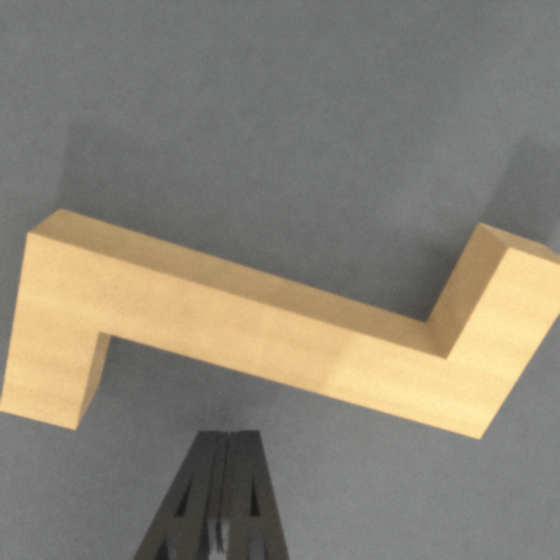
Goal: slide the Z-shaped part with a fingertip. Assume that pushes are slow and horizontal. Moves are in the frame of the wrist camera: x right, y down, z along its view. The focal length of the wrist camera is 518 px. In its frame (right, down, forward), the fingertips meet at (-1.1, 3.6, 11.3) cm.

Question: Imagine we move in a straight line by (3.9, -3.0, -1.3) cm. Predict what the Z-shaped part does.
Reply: It slides, and turns counterclockwise by about 25° (seen from above).

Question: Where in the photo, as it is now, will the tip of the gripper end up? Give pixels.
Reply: (424, 309)

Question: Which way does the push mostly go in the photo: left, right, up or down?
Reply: right

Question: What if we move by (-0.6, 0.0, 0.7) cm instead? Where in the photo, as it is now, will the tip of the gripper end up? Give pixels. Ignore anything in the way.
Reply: (206, 436)
